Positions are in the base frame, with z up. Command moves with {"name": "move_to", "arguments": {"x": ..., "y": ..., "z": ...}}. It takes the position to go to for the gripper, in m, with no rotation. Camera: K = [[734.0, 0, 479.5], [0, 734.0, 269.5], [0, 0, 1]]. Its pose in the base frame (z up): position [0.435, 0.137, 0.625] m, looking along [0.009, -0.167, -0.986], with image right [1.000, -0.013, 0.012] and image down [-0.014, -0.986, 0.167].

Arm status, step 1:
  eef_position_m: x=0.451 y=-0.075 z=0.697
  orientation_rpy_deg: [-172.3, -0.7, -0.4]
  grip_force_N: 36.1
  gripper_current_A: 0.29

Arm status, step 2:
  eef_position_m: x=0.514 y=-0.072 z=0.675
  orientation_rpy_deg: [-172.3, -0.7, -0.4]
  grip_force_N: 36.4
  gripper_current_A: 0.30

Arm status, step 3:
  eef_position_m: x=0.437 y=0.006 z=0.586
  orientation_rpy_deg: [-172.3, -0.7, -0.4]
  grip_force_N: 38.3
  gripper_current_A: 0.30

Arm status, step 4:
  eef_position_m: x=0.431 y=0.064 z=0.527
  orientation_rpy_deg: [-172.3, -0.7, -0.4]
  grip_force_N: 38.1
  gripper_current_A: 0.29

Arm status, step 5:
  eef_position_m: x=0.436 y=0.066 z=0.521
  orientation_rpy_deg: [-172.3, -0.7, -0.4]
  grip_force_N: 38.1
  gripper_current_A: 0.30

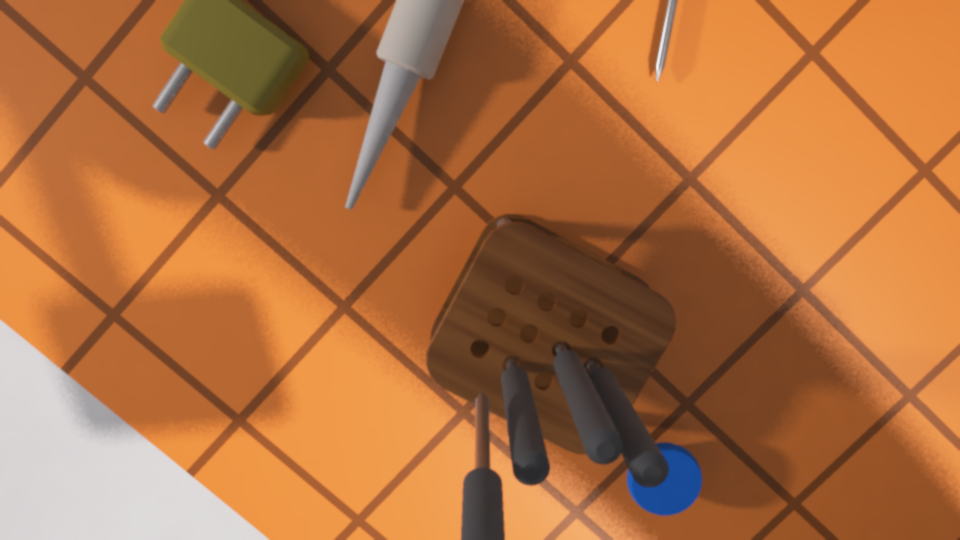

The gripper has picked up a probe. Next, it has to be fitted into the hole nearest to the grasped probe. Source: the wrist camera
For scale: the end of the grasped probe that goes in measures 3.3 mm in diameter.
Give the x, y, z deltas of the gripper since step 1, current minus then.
x=-0.015 y=0.141 z=-0.176

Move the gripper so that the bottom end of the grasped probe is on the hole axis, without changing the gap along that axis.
{"name": "move_to", "arguments": {"x": 0.436, "y": 0.066, "z": 0.521}}

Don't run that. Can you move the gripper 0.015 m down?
{"name": "move_to", "arguments": {"x": 0.436, "y": 0.066, "z": 0.506}}
